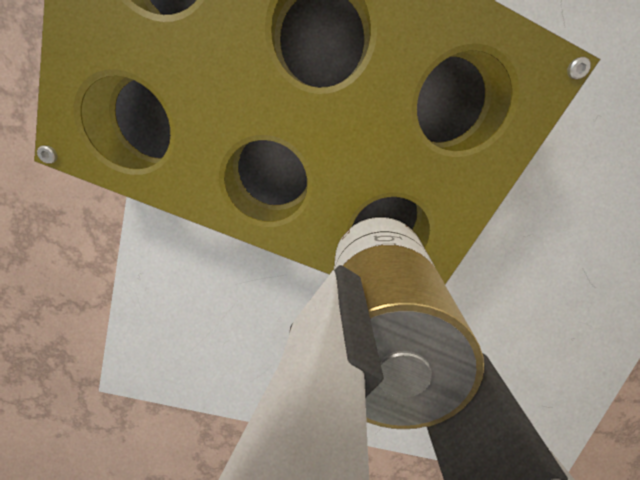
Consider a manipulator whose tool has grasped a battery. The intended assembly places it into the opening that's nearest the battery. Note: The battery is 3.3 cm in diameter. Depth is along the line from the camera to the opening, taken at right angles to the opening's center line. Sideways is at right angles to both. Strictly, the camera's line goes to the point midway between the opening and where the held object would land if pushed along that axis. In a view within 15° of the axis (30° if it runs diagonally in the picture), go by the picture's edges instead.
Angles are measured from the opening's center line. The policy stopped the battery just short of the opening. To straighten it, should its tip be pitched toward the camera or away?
Its tip should be pitched toward the camera.
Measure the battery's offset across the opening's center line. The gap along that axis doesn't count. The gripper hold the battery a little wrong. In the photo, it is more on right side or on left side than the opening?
Left side
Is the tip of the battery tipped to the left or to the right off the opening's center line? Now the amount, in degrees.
1° right
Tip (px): [378, 259]
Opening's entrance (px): [390, 235]
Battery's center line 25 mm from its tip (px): [385, 290]
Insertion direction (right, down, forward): [0.02, -0.41, 0.91]
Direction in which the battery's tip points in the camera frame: [0.08, -0.34, 0.94]
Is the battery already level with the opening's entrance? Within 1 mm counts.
No
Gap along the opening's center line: 19 mm
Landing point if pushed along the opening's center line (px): [372, 238]
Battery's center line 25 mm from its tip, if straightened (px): [389, 296]
